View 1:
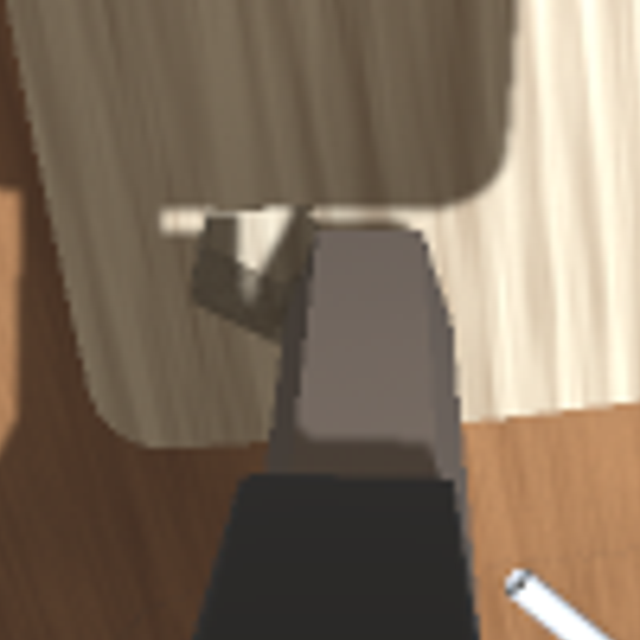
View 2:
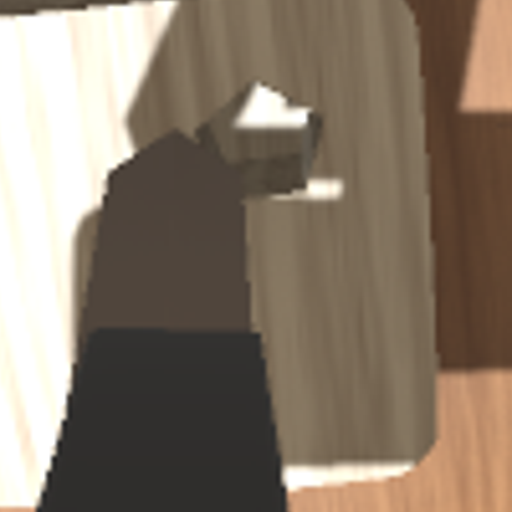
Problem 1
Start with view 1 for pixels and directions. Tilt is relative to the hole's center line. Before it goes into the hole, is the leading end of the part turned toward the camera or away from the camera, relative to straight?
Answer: away
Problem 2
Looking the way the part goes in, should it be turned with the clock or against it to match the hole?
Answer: Against it
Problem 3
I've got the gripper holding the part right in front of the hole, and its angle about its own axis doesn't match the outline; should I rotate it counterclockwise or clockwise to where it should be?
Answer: Rotate it 7° counterclockwise.
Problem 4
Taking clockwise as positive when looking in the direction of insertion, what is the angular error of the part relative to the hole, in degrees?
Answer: 7°
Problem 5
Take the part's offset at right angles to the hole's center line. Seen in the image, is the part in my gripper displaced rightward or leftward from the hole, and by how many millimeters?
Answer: Rightward, 11 mm
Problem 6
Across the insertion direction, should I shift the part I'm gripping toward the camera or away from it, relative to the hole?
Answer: I should shift it away from the camera.
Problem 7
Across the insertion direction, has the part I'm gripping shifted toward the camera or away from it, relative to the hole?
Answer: It has shifted toward the camera.
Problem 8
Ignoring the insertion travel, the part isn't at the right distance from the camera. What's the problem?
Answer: It's too close to the camera.
